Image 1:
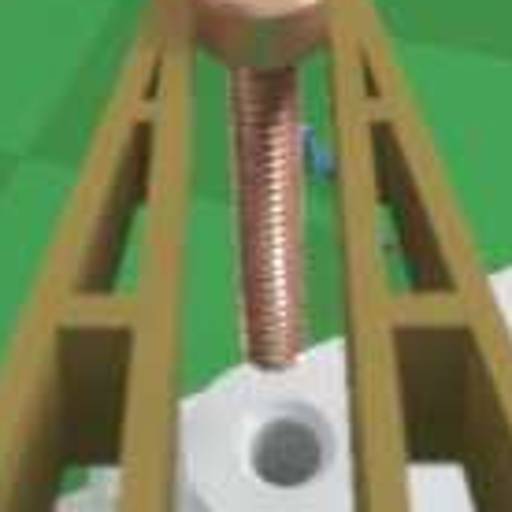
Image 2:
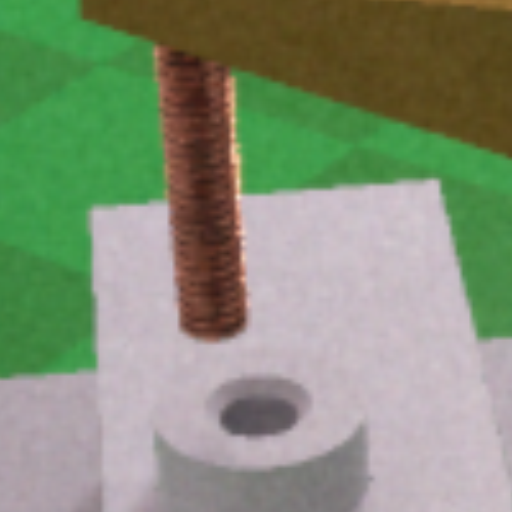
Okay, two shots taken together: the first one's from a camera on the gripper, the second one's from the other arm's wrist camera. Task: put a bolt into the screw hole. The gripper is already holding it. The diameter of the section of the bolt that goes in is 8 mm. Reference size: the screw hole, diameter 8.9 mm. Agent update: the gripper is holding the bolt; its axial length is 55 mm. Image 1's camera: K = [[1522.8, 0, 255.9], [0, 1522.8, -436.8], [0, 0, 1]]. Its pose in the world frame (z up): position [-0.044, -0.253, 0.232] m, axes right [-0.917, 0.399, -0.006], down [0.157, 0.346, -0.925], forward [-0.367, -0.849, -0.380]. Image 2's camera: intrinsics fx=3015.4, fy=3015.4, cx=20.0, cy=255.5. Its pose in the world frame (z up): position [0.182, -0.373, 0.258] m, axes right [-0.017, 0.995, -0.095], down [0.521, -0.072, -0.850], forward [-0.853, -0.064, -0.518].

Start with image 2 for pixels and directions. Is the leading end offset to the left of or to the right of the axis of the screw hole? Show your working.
Leading end at (214, 323), screw hole at (258, 405)
Gap along the axis ≈ 11.0 mm
Pushed straight in, it lands at (220, 406)
Its miss has a component of 38.2 px to the left
Scale that way ≈ 8.95 px/mm
Offset = 38.2 / 8.95 = 4.3 mm
=> left

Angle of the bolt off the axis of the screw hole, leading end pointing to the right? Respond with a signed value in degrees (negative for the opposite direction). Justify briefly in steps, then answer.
Leading end at (214, 323)
30 mm back along its center line: (195, 88)
If it were straight, that would be at (196, 84)
The difference has a component of 1.8 px to the left
At about 9.54 px/mm, that's 1.8 / 9.54 = 0.2 mm
Its tail end leans asin(0.2 / 30) = 0° that way
=> 0

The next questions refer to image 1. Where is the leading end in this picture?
(274, 346)

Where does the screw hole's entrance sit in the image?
(285, 443)

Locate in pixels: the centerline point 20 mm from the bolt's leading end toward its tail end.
(269, 219)

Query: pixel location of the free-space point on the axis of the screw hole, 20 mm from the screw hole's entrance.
(285, 319)

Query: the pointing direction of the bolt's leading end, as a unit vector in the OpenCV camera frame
[0.03, 0.92, 0.38]

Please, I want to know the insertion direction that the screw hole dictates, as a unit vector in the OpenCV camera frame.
[0.01, 0.93, 0.38]

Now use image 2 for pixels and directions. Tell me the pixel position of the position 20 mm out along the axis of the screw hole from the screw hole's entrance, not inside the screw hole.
(248, 253)

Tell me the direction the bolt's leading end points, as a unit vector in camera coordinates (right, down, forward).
[0.10, 0.84, 0.54]

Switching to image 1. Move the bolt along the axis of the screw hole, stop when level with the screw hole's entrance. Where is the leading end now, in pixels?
(274, 412)
